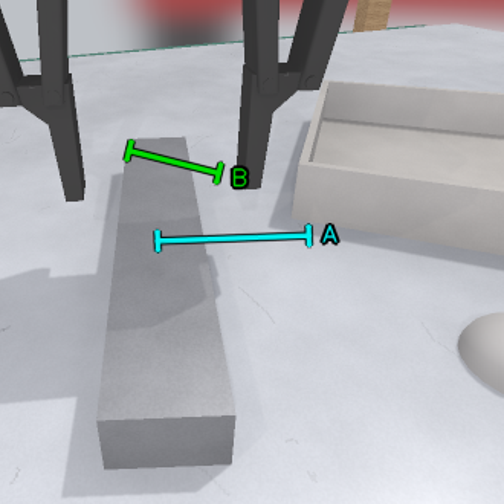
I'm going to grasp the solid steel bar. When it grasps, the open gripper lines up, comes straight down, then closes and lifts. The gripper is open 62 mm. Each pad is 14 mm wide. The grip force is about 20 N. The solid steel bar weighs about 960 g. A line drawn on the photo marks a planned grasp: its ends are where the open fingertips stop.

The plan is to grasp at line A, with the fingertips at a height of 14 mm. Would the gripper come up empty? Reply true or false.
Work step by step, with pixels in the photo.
Open fingertips: (157, 240) and (308, 235)
Way in: a finger hits the solid steel bar at (156, 237).
Answer: true
